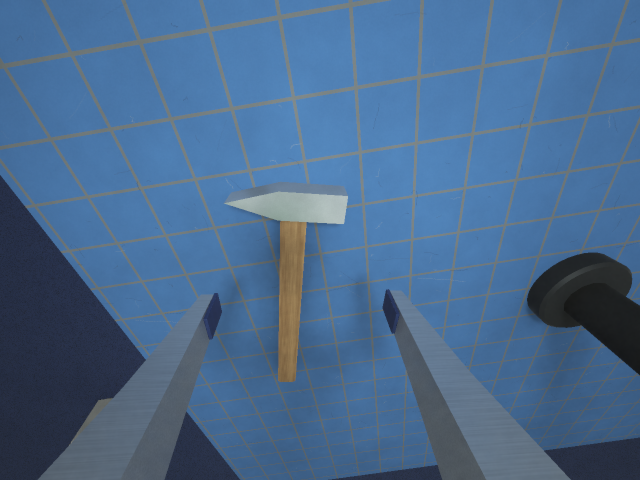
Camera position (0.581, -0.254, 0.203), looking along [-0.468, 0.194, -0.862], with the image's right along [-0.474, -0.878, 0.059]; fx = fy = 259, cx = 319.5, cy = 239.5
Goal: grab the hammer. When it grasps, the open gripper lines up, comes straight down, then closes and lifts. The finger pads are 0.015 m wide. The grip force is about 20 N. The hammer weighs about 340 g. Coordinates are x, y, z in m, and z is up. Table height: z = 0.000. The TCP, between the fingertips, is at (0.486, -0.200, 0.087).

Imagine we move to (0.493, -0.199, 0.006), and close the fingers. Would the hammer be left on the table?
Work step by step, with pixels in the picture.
Open fingertips: (240, 229) and (355, 228)
Their height above the table: 0.006 m
Way in: clear.
The fingers overlap it by 0.012 m from their tips.
Width at the pads: 0.020 m
Once gripped, the pads press on it head-on.
Weight: about 340 g
Center of mass: (296, 220), 0.011 m horizontally from the middle of where it's gripped
The pads can hold that.
Answer: No
